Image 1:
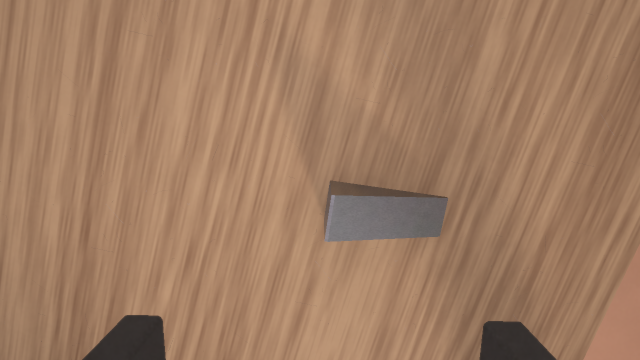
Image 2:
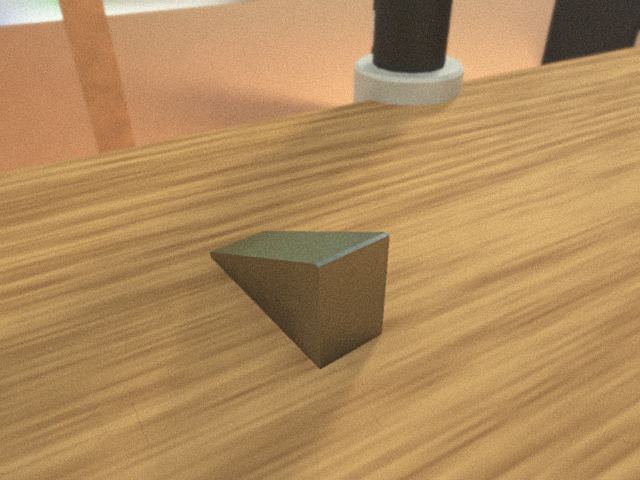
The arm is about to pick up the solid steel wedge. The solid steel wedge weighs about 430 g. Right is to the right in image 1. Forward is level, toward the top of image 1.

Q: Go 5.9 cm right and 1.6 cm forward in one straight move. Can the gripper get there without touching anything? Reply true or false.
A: true
